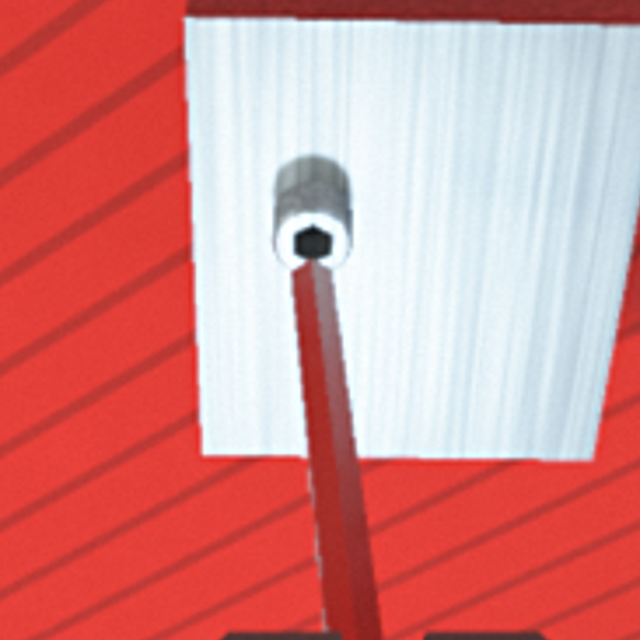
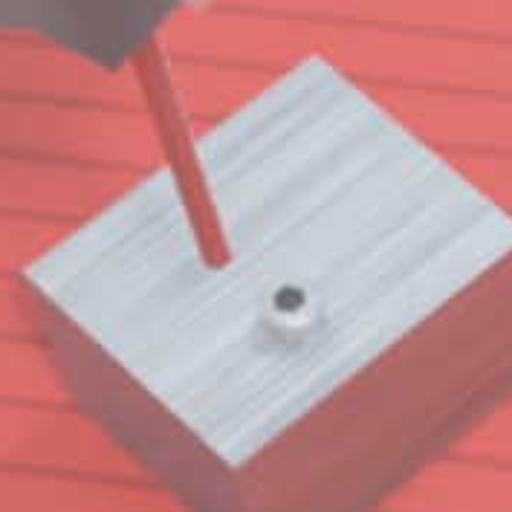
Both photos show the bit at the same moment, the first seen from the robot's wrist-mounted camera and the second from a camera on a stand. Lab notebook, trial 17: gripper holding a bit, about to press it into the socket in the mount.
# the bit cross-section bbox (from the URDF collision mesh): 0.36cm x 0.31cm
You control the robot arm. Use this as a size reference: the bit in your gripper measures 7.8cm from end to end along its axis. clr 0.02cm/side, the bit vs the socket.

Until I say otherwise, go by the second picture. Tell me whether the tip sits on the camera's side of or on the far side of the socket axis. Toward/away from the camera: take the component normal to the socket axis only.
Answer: camera's side

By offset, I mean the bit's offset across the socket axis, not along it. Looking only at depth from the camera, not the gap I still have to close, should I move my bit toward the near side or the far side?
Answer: Toward the far side.

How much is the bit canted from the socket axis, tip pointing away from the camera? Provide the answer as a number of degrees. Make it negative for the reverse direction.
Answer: -4

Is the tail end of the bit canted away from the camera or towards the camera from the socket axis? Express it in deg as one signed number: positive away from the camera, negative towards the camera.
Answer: 4

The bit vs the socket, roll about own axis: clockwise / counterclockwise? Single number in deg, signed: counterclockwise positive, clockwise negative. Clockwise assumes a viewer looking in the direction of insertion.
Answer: 1

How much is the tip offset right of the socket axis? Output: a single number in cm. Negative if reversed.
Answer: -0.63

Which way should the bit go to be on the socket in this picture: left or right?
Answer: right

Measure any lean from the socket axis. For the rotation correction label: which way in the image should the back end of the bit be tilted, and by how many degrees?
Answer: Right, 2°

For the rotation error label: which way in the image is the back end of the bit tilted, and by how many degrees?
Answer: Left, 2°
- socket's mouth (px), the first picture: (312, 244)
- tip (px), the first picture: (311, 277)
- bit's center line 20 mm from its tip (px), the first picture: (332, 456)
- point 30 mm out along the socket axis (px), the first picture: (310, 484)
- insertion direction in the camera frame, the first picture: [0.00, -0.68, 0.73]
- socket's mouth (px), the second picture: (289, 299)
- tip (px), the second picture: (218, 258)
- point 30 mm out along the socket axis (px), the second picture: (246, 137)
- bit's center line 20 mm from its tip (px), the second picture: (176, 138)
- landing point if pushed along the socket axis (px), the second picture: (241, 338)
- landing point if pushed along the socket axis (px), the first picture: (312, 168)
